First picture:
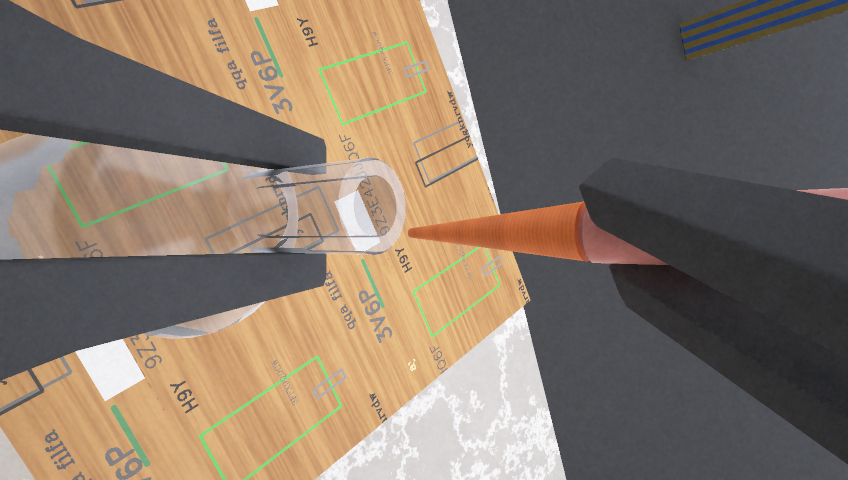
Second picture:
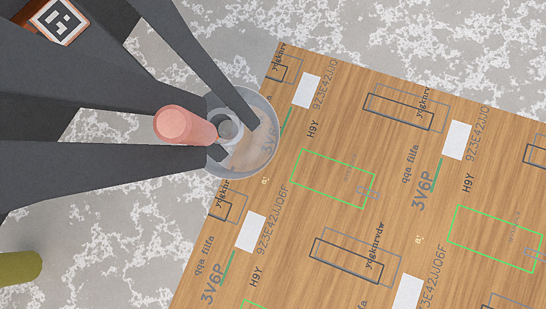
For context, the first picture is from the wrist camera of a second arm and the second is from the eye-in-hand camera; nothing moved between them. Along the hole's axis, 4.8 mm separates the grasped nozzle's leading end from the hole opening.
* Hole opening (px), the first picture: (376,206)
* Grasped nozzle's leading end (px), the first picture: (410,232)
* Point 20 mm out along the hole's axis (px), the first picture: (482,200)
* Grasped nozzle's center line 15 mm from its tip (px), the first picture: (492,232)
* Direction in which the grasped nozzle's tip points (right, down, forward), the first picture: [-0.78, 0.00, 0.62]
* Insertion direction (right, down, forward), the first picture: [-0.78, 0.00, 0.62]
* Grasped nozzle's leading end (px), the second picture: (217,137)
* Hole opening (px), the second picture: (221,125)
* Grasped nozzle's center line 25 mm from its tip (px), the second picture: (207,134)
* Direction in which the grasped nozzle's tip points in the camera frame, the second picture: [-0.03, -0.01, 1.00]
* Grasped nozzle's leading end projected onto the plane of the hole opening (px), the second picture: (218,137)
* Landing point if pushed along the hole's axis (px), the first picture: (388,233)

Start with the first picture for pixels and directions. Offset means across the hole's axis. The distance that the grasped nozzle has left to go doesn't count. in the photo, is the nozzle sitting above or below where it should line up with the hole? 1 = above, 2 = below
2

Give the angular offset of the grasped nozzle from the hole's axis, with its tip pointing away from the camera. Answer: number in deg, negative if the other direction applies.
0

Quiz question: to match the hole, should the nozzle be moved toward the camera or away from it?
Toward it

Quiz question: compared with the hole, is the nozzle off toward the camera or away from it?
Away from it
